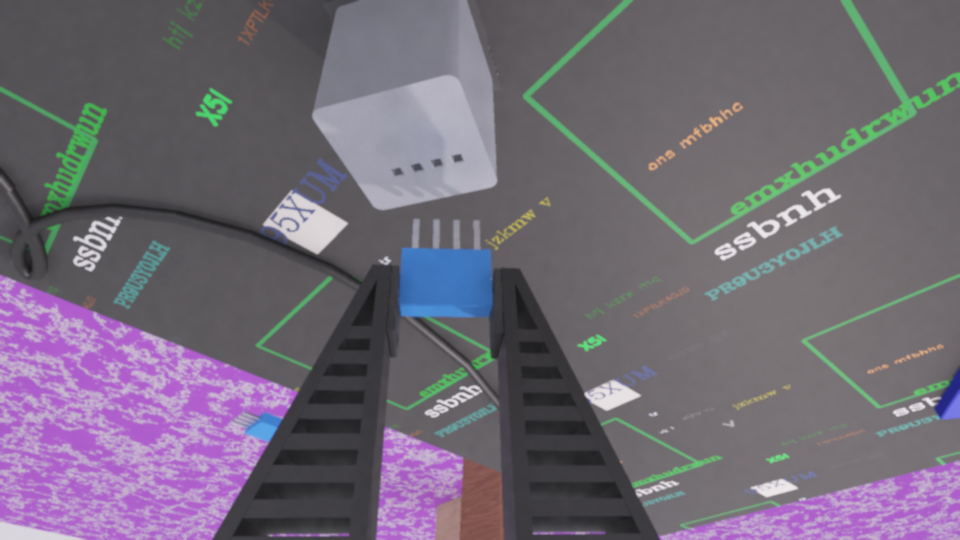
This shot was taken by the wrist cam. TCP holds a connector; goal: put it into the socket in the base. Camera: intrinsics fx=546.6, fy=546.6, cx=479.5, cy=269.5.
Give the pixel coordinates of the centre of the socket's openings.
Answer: [426, 166]
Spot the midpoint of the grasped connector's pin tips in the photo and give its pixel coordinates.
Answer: [446, 221]
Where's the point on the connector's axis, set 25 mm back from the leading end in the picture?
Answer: [445, 309]
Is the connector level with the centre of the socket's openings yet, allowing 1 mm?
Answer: no
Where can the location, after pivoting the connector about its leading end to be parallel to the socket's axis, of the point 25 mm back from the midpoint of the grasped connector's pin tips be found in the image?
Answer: [444, 306]
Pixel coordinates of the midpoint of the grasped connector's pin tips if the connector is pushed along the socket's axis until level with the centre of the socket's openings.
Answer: [446, 205]
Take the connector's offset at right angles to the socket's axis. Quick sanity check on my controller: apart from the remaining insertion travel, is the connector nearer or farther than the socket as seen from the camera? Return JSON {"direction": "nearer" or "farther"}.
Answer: {"direction": "farther"}
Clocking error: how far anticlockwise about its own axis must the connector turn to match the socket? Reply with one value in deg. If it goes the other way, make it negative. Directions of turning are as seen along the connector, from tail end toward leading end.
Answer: +20
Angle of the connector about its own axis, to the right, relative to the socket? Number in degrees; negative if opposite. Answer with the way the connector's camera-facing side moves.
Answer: +20
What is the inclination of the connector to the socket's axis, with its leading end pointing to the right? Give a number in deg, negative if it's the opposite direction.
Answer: -1
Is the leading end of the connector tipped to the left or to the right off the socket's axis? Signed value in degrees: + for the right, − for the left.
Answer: -1
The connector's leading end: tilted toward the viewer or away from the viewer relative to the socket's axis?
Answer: toward
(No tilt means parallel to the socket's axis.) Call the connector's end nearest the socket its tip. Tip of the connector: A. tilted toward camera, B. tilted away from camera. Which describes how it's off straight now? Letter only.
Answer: A
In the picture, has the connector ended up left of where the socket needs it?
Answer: No
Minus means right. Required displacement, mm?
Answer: 5.3 mm
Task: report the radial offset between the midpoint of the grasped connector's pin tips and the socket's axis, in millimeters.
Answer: 14.9 mm
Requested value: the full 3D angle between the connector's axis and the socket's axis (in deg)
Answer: 4°
